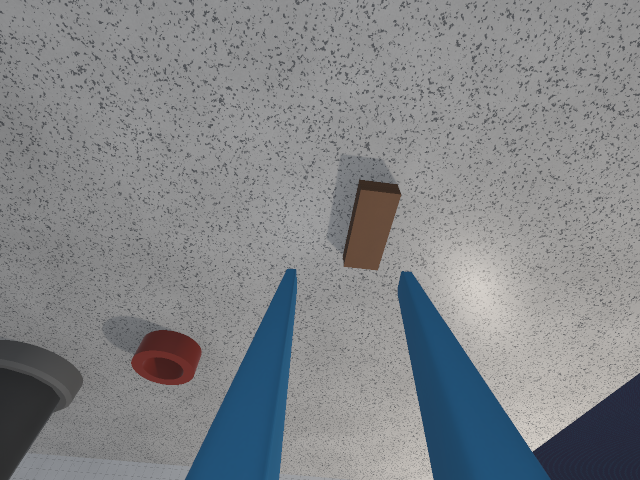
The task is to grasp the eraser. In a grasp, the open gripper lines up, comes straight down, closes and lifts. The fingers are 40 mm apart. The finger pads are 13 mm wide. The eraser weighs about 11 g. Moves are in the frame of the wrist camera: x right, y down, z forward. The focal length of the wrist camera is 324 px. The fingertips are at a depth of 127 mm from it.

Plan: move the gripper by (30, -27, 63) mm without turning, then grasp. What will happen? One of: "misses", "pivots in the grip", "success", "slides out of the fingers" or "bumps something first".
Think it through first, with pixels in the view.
Open fingertips: (356, 220) and (424, 221)
Their height above the table: 3 mm
Way in: a finger hits the eraser at (357, 220).
Answer: bumps something first

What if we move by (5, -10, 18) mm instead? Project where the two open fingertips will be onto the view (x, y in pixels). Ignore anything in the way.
(311, 250) and (401, 252)

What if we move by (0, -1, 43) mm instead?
(302, 267) and (379, 269)

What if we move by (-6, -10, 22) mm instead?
(287, 252) and (375, 254)

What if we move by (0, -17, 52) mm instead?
(303, 235) and (375, 237)

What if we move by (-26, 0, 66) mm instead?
(261, 265) and (328, 266)

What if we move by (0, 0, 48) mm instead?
(303, 268) and (377, 269)

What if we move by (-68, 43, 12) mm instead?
(140, 376) and (233, 378)

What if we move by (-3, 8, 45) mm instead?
(297, 284) and (373, 286)
